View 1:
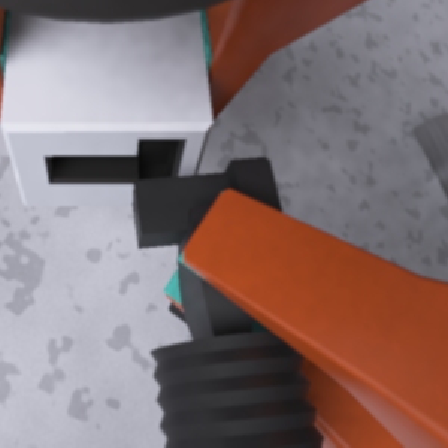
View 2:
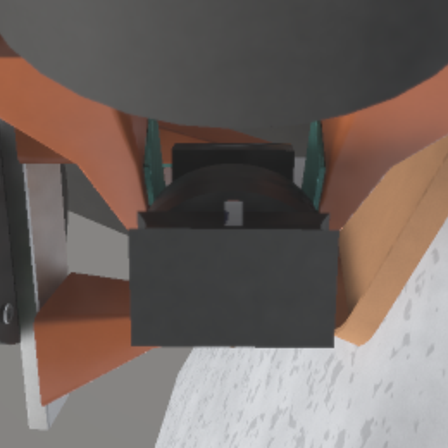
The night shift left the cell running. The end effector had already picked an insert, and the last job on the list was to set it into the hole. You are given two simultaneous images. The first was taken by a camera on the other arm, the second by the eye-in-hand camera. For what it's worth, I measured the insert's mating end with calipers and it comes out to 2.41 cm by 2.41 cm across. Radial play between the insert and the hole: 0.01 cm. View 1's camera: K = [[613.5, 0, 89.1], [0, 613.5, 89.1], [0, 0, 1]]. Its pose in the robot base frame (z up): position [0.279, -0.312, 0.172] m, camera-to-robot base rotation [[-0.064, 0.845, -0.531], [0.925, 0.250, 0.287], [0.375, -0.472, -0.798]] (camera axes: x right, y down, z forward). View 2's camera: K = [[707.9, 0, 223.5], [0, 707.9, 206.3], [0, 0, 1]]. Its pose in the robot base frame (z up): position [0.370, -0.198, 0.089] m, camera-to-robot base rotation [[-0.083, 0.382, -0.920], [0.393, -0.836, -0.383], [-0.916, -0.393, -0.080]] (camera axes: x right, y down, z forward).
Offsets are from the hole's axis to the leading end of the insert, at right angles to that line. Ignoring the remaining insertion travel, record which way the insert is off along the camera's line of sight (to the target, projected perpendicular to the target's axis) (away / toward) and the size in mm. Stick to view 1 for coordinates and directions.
Away, 2 mm
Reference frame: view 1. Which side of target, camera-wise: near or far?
Far.
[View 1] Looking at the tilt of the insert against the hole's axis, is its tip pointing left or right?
Left
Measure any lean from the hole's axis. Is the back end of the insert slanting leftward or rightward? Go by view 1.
It slants rightward.
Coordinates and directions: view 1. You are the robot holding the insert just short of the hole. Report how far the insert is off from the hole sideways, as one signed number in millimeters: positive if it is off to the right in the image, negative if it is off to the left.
+16 mm
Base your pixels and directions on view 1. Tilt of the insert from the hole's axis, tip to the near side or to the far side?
Near side
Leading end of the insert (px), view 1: (193, 183)
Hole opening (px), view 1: (112, 170)
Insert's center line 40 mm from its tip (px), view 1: (235, 413)
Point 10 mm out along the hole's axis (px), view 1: (113, 218)
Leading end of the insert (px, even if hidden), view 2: (232, 198)
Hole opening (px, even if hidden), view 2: (230, 261)
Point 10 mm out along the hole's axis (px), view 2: (226, 280)
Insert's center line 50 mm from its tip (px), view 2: (232, 275)
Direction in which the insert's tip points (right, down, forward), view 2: [0.01, -0.24, 0.97]
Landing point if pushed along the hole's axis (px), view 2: (233, 194)
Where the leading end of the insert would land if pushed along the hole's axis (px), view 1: (192, 171)
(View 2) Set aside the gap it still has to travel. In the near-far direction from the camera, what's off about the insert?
It's too near the camera.
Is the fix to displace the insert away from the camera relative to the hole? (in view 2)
Yes
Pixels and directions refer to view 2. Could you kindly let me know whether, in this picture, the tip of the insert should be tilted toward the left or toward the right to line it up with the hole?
The tip should be tilted toward the right.
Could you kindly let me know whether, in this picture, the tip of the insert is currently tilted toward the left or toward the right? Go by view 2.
The tip is tilted toward the left.
